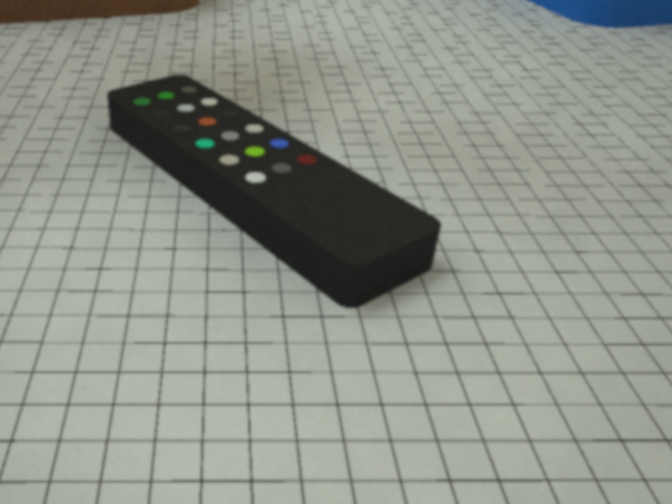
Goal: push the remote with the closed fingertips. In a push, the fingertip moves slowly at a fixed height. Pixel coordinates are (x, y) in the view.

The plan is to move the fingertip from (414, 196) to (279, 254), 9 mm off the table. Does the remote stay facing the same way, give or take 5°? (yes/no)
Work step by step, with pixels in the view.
In the view, it goes mostly left.
The center of mass is at (247, 167).
The push's line passes below the center of mass.
Pushing left, below the center of mass, turns it clockwise.
Answer: no
